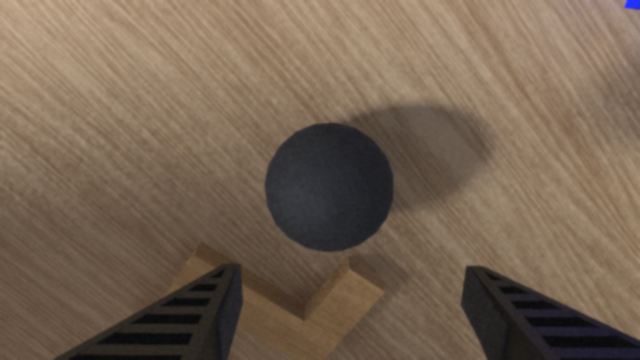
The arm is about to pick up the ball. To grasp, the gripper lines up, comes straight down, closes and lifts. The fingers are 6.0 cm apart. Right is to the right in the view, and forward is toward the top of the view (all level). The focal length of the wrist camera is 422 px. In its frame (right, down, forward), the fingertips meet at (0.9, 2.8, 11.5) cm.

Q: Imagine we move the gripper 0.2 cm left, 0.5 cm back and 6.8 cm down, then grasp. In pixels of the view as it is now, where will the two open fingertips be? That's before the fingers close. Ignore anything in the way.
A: (265, 203) and (406, 204)

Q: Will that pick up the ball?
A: No.
